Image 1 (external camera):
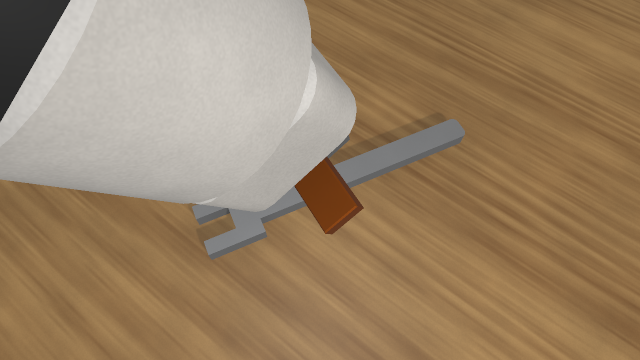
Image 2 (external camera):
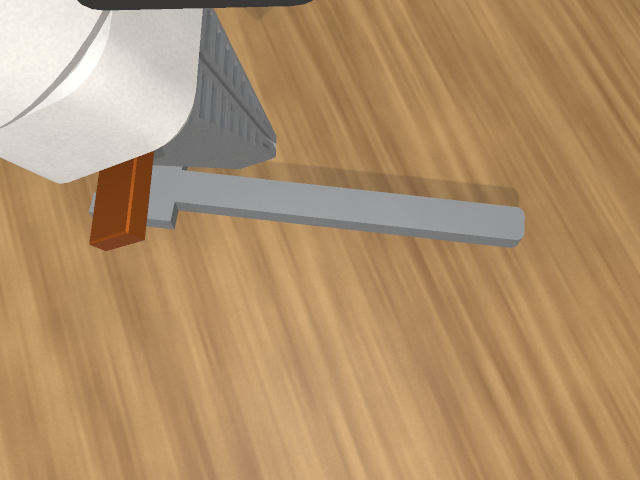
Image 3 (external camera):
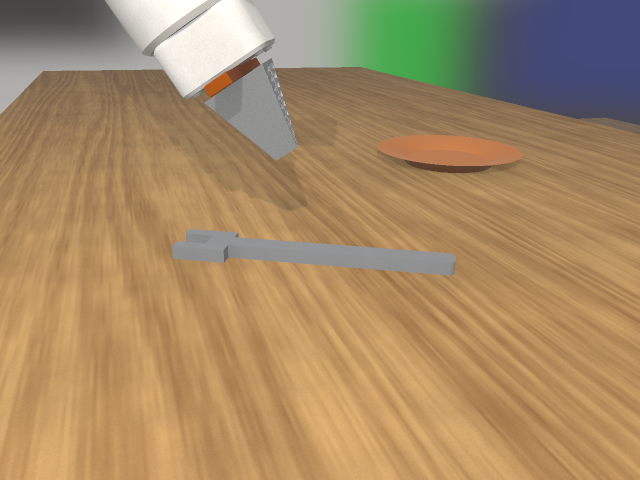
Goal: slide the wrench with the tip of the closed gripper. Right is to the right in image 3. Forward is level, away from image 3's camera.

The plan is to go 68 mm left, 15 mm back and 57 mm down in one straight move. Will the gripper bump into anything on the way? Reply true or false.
false
